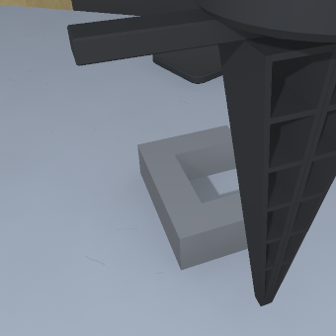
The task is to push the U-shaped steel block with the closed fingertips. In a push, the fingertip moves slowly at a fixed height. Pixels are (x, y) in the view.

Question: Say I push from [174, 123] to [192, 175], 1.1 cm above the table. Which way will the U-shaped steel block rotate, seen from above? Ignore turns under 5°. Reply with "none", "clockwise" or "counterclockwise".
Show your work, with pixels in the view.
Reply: In the view, it goes mostly down.
The center of mass is at [198, 189].
The push's line passes through the center of mass.
Pushing down, through the center of mass, slides it with almost no turn.
Answer: none
